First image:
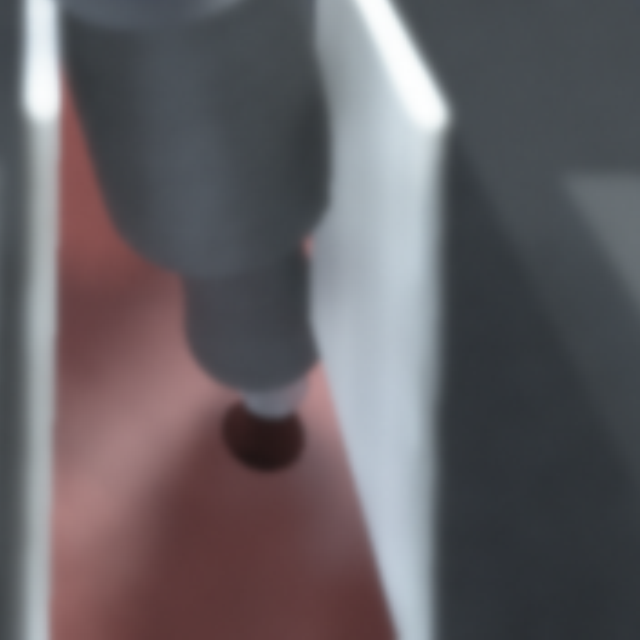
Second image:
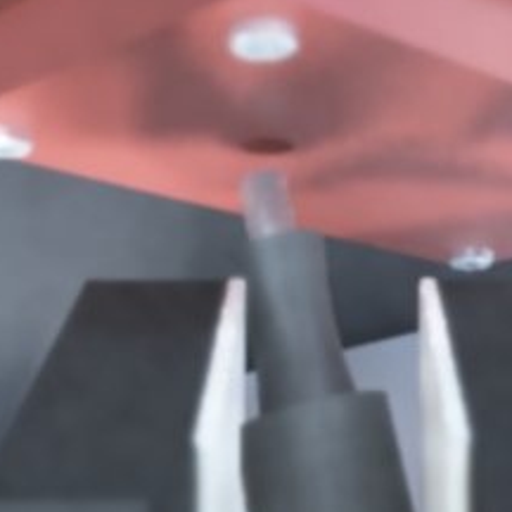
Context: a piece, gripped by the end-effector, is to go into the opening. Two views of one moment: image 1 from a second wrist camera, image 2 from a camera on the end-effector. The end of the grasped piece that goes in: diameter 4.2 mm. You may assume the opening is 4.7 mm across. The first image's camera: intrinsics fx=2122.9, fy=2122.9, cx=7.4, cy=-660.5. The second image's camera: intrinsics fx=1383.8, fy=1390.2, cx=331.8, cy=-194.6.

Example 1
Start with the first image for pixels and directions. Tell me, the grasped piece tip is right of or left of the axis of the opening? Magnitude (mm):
right, 0.3 mm
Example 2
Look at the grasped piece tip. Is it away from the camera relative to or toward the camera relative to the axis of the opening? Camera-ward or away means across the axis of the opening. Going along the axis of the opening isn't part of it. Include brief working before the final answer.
The first image: tip at (274, 384), opening at (263, 432)
The second image: tip at (261, 177), opening at (267, 146)
Let g be the gap along the axis, d the offset away from the first image's camera, and s the offset to the right in the first image
s ≈ 0.3 mm
In the first image it looks 2.6 mm out along the axis: 0.53 g + 0.85 d = 2.6
In the second image it looks 2.6 mm out along the axis: 0.96 g + 0.29 d - 0.05 s = 2.6
Solving: g = 2.2 mm, d = 1.7 mm
So: away
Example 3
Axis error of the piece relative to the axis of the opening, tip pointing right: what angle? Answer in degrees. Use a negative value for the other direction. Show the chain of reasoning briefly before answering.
Tip at (274, 384)
30 mm back along its center line: (184, 36)
If it were straight, that would be at (320, 28)
The difference has a component of 133.3 px left
At about 20.09 px/mm, that's 133.3 / 20.09 = 6.6 mm
Its back end leans asin(6.6 / 30) = 13° that way, so its tip points right
So: 13
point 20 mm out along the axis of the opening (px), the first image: (292, 210)
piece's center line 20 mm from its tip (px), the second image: (311, 419)
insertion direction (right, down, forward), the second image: [0.00, -0.86, 0.51]
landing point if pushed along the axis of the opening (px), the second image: (261, 152)
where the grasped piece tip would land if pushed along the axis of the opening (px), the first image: (271, 407)
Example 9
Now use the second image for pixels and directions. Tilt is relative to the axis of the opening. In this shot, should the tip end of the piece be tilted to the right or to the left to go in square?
It should be tilted to the right.
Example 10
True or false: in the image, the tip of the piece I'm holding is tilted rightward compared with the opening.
False
